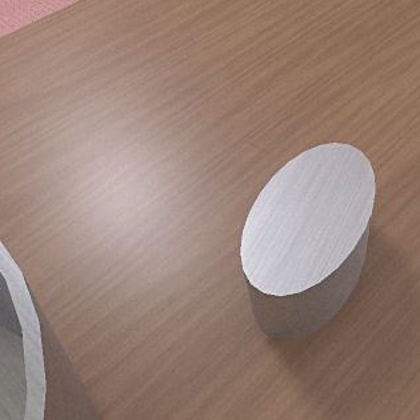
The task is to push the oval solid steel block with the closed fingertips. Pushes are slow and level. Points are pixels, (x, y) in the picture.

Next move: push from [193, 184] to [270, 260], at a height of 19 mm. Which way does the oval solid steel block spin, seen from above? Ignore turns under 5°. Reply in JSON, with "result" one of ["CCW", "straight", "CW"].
{"result": "CCW"}
